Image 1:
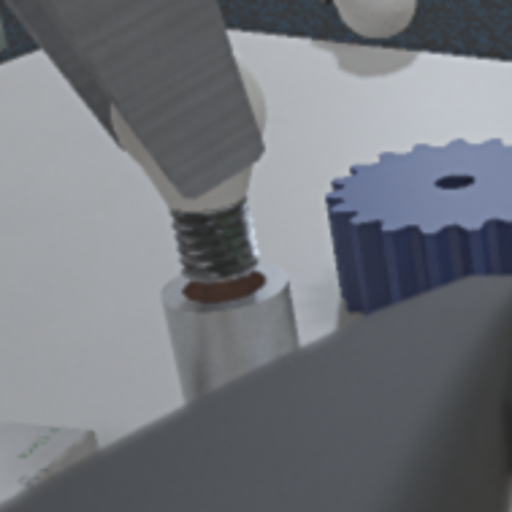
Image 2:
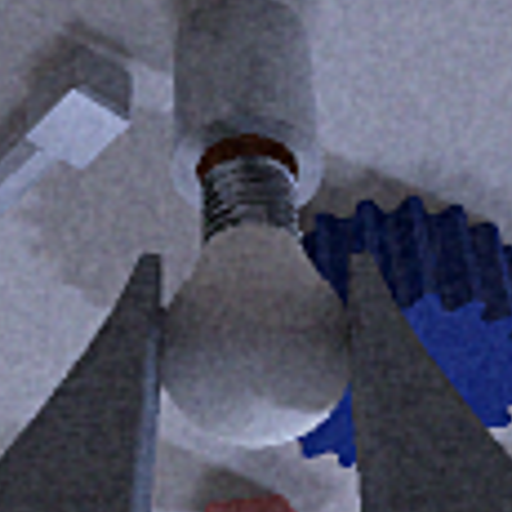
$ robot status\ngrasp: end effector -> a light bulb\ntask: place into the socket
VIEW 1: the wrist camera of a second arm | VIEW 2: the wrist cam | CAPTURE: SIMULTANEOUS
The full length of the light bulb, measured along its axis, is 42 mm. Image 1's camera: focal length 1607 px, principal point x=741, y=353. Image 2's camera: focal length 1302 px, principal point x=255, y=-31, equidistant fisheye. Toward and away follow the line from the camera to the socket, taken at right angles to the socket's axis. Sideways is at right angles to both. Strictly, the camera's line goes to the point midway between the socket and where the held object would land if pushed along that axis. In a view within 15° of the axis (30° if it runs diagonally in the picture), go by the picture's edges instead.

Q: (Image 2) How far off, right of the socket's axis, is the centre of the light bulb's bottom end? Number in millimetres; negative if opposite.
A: 0.1
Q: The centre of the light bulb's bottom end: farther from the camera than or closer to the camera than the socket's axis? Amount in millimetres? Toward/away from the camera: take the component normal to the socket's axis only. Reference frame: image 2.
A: 0.0 mm
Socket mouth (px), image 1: x=224, y=285
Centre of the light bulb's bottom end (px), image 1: x=221, y=268
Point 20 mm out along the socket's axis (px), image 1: x=204, y=181
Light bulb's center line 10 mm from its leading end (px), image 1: x=210, y=216
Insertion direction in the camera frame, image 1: [0.03, 0.89, 0.46]
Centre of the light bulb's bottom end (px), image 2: x=248, y=187
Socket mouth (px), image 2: x=247, y=171
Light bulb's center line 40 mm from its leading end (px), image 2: x=258, y=414
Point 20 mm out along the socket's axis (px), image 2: x=251, y=274
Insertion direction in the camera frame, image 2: [-0.03, -0.58, 0.81]
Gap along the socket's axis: 3.3 mm
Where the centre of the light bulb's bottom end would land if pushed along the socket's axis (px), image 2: x=248, y=171
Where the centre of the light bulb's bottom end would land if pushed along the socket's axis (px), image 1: x=224, y=285
